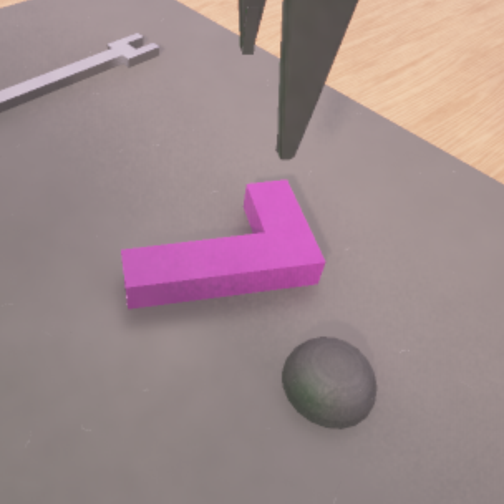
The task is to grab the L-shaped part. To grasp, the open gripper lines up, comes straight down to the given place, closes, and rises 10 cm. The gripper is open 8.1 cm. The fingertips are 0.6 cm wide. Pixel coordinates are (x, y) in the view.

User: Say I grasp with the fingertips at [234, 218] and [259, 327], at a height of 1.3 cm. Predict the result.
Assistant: It's held firmly, and lifts cleanly.
